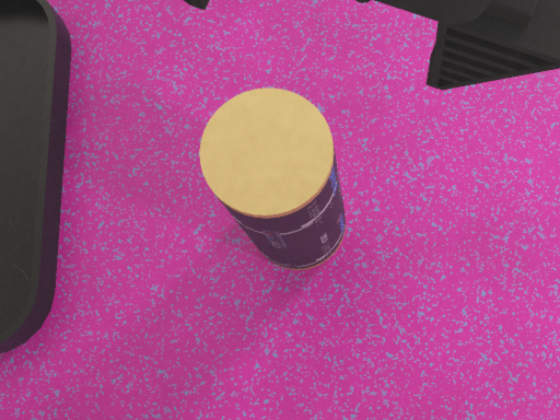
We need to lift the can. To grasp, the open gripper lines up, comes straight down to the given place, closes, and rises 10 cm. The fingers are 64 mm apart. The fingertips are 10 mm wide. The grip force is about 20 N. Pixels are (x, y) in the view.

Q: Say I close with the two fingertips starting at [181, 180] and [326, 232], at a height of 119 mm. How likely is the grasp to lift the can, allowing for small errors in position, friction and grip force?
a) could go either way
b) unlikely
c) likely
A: a
